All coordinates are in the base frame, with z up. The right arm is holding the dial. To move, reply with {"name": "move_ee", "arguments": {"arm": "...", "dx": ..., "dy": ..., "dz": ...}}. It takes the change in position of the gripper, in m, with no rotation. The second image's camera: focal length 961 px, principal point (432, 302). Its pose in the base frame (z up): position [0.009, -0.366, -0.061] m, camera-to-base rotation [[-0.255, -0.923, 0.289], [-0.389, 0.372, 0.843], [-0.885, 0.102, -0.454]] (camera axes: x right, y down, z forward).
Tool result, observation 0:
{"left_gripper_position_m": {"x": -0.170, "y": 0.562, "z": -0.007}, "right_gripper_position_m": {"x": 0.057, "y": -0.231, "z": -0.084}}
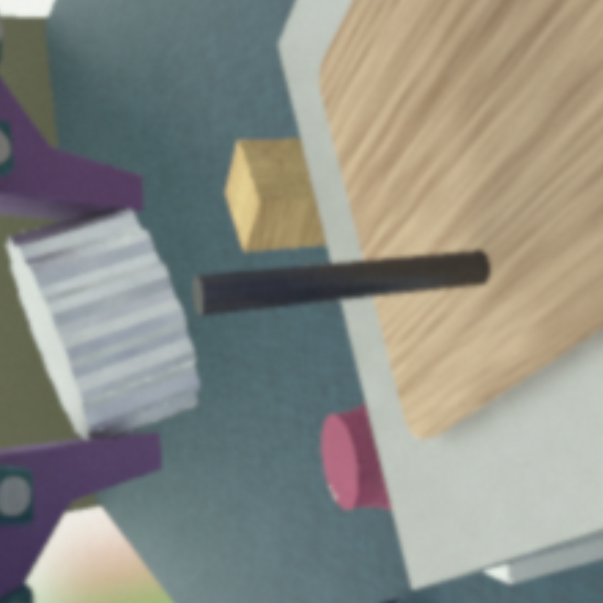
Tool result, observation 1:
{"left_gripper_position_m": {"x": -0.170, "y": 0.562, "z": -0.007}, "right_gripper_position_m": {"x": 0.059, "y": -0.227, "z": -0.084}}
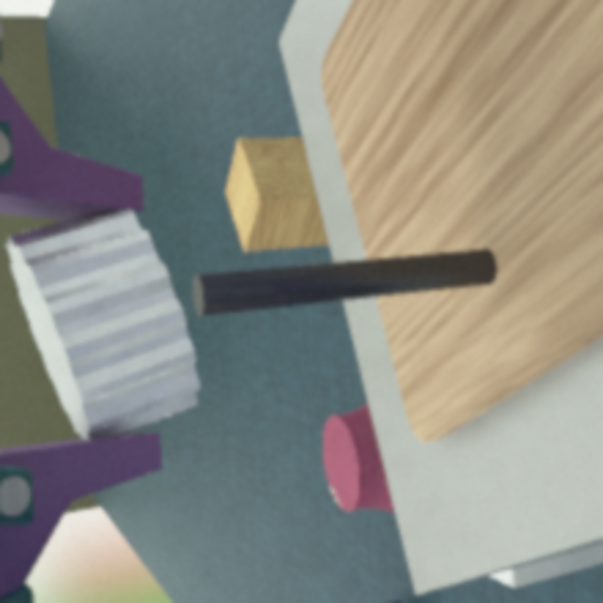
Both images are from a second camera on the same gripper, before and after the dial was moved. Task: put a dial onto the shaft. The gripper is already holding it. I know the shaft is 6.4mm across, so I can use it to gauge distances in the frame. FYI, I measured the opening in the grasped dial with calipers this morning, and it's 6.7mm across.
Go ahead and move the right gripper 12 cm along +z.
{"name": "move_ee", "arguments": {"arm": "right", "dx": 0.000, "dy": 0.000, "dz": 0.120}}
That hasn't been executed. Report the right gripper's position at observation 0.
{"x": 0.057, "y": -0.231, "z": -0.084}
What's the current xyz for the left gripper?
{"x": -0.170, "y": 0.562, "z": -0.007}
